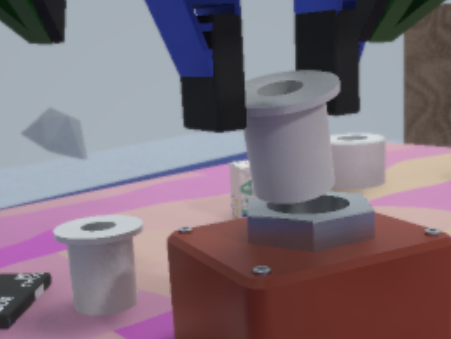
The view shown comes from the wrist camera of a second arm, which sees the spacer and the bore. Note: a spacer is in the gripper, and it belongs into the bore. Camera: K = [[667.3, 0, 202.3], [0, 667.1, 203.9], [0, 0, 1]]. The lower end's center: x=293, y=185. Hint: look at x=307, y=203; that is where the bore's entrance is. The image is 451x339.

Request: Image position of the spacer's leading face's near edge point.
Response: x=294, y=203
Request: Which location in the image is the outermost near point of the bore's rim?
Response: x=308, y=214
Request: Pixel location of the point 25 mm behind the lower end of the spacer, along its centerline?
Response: x=281, y=94
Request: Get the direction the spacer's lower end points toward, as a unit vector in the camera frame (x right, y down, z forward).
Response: [0.18, 0.89, 0.42]
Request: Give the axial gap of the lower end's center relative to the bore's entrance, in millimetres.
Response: 5.5 mm
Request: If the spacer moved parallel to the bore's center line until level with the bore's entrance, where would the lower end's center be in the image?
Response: x=294, y=205
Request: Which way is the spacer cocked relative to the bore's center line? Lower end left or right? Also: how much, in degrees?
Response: Right, 5°
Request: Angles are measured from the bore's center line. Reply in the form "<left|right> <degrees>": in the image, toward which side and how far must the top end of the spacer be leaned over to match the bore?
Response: right 5
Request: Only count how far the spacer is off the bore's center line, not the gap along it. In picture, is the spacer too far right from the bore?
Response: No
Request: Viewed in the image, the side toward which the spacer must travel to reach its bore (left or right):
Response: Right
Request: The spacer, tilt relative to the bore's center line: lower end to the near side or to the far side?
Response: Far side
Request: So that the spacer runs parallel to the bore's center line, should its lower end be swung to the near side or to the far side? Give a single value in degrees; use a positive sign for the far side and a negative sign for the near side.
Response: -13
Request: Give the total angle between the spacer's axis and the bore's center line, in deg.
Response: 14°
